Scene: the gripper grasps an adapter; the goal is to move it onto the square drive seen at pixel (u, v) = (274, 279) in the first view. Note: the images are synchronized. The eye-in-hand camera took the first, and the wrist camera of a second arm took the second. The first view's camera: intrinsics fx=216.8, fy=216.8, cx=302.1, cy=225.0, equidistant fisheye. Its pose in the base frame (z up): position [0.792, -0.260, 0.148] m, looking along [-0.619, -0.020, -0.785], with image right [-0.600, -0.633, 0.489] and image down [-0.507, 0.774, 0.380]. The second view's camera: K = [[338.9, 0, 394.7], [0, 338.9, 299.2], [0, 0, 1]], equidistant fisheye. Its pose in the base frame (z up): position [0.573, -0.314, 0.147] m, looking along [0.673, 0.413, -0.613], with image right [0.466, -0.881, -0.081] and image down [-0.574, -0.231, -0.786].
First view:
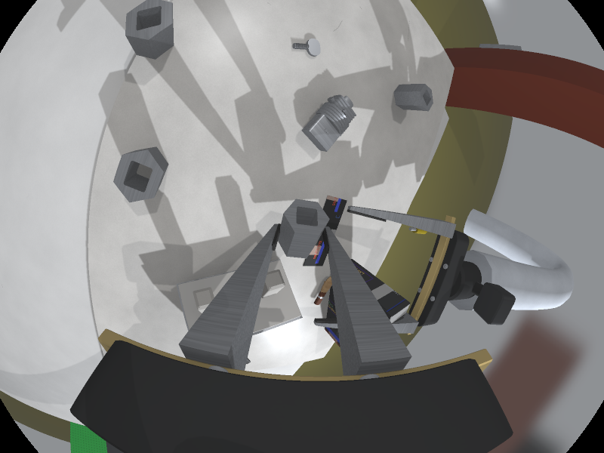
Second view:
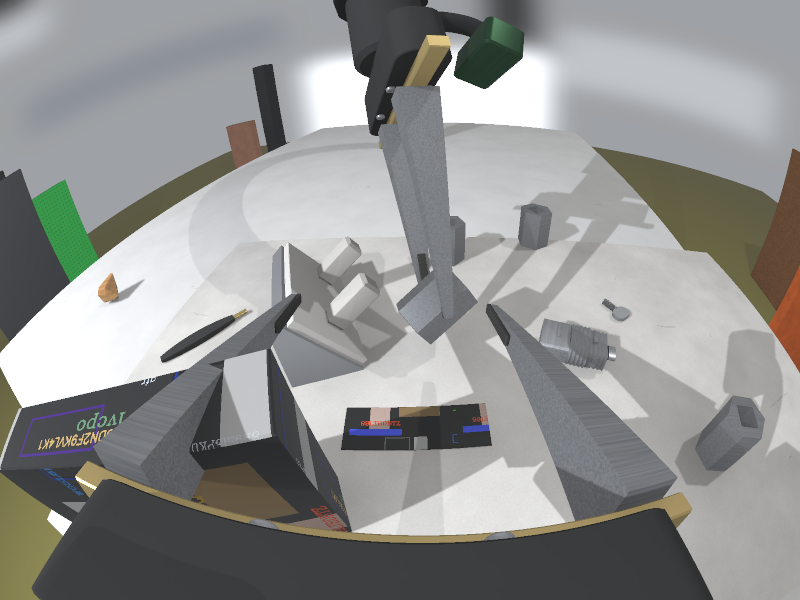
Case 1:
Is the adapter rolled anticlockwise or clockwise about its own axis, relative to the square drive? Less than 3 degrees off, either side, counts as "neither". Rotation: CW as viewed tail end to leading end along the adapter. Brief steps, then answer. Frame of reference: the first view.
Across its leading end, its midline runs from (278, 240) to (314, 244)
Matched to the square drive, that would run from (279, 247) to (313, 237)
So it's rolled about 24° clockwise
=> clockwise

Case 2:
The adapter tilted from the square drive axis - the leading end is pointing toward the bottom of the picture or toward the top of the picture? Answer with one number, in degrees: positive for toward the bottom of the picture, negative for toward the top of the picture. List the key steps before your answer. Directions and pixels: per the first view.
Leading end at (296, 242)
30 mm back along its center line: (305, 219)
If it were straight, that would be at (311, 222)
The difference has a component of 2.5 px toward the top of the picture
At about 1.39 px/mm, that's 2.5 / 1.39 = 1.8 mm
Its tail end leans asin(1.8 / 30) = 3° that way, so its leading end points toward the bottom of the picture
=> +3

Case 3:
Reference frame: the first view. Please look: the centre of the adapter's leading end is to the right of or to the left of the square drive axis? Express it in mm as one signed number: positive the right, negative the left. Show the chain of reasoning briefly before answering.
Leading end at (296, 242), square drive at (274, 279)
Gap along the axis ≈ 1.9 mm
Pushed straight on, it lands at (296, 243)
Its miss has a component of 20.3 px to the right
Scale that way ≈ 1.39 px/mm
Offset = 20.3 / 1.39 = 14.6 mm
=> +14.6

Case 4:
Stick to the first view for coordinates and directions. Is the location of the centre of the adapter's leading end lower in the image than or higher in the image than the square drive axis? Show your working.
Leading end at (296, 242), square drive at (274, 279)
Gap along the axis ≈ 1.9 mm
Pushed straight on, it lands at (296, 243)
Its miss has a component of 38.6 px toward the top of the picture
Scale that way ≈ 1.33 px/mm
Offset = 38.6 / 1.33 = 29.0 mm
=> higher
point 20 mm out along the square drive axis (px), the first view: (281, 270)
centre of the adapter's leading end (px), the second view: (413, 324)
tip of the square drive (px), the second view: (371, 281)
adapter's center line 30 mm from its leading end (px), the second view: (455, 285)
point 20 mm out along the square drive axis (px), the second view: (397, 256)
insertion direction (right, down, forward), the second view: [-0.70, 0.68, 0.24]
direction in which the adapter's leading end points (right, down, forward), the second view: [-0.73, 0.67, 0.11]
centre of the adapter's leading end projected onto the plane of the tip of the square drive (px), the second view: (410, 326)
